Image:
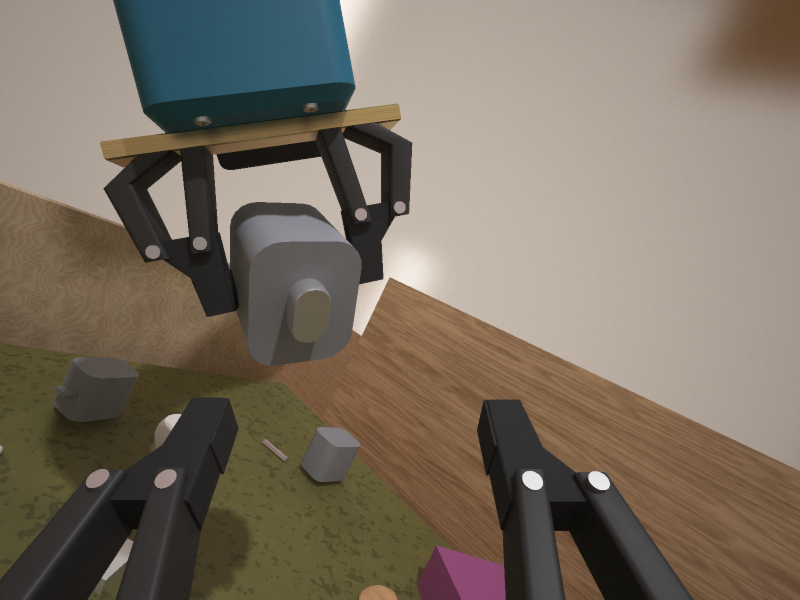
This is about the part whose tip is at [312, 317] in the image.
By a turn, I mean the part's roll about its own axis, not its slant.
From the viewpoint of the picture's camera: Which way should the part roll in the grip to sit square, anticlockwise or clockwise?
anticlockwise
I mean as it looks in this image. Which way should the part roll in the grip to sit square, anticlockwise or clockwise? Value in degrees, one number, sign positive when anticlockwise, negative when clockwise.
15
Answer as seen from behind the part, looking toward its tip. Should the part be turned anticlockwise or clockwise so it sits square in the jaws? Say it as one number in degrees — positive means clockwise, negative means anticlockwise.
15
